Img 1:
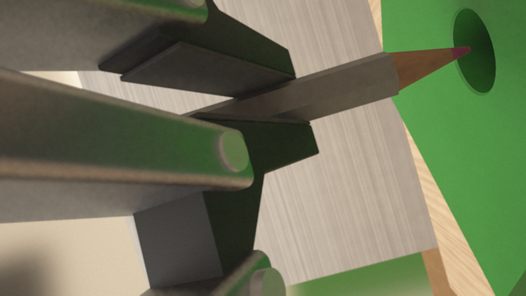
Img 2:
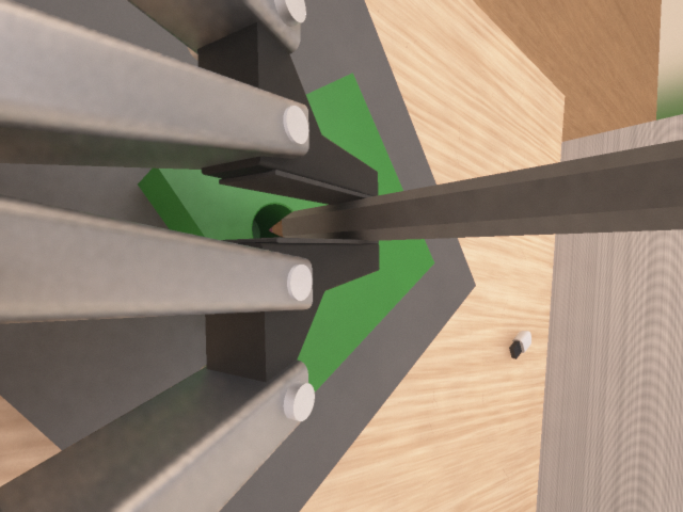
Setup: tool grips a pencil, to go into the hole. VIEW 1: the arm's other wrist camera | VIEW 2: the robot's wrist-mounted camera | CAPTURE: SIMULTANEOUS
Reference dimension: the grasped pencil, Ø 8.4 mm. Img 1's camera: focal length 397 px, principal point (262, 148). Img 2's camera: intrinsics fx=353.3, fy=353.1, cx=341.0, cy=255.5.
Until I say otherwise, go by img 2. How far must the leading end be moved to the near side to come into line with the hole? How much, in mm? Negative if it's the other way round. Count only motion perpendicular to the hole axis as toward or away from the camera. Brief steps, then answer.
Img 2: leading end at (270, 230), hole at (277, 230)
Img 1: leading end at (469, 48), hole at (470, 52)
Let g be the gap along the axis, d the offset away from img 2's camera, and s the offset downward in img 2
s ≈ -0.2 mm
In img 2 it looks -1.9 mm out along the axis: 0.46 g + 0.89 d = -1.9
In img 1 it looks 0.0 mm out along the axis: 0.92 g + 0.37 d + 0.13 s = 0.0
Solving: g = 1.1 mm, d = -2.7 mm
Final answer: -2.7

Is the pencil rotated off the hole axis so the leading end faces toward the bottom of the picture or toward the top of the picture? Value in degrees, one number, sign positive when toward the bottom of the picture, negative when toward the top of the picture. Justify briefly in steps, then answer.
Leading end at (270, 230)
50 mm back along its center line: (398, 216)
If it were straight, that would be at (398, 214)
The difference has a component of 1.8 px toward the bottom of the picture
At about 5.71 px/mm, that's 1.8 / 5.71 = 0.3 mm
Its rear end leans asin(0.3 / 50) = 0° that way
Final answer: 0
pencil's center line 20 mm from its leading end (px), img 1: (357, 83)
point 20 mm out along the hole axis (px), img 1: (362, 86)
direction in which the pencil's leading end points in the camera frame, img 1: [0.95, -0.28, -0.11]
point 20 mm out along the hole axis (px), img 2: (314, 225)
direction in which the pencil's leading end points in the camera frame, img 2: [-0.61, -0.01, 0.80]
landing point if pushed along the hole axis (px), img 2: (269, 230)
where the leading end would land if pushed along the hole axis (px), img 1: (476, 46)

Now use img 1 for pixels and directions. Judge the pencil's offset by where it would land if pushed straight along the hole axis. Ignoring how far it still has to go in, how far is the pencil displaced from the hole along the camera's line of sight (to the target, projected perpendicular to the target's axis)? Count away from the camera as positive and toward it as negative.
-2.6 mm

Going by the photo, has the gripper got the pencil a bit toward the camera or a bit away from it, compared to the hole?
A bit toward the camera, 2.6 mm.
